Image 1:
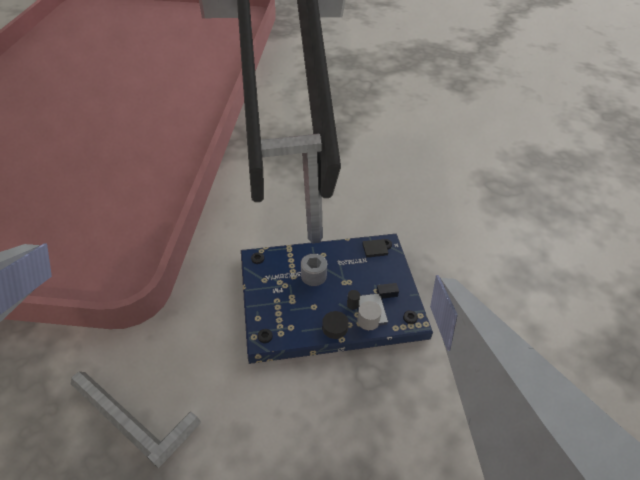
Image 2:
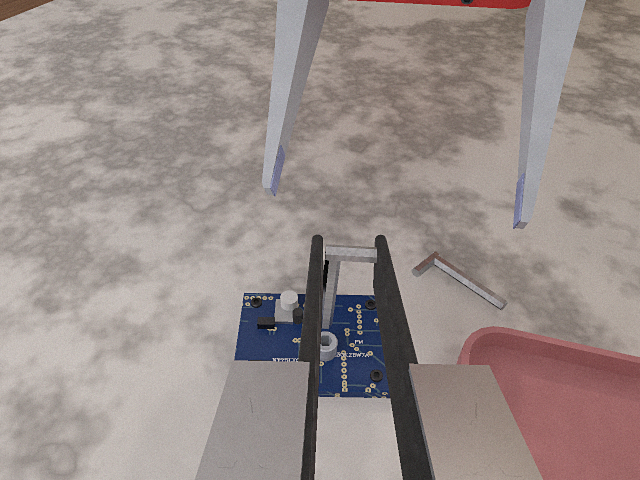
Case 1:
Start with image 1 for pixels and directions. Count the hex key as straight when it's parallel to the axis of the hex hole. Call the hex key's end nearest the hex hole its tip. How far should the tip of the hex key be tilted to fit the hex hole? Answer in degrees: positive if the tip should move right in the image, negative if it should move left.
-2°
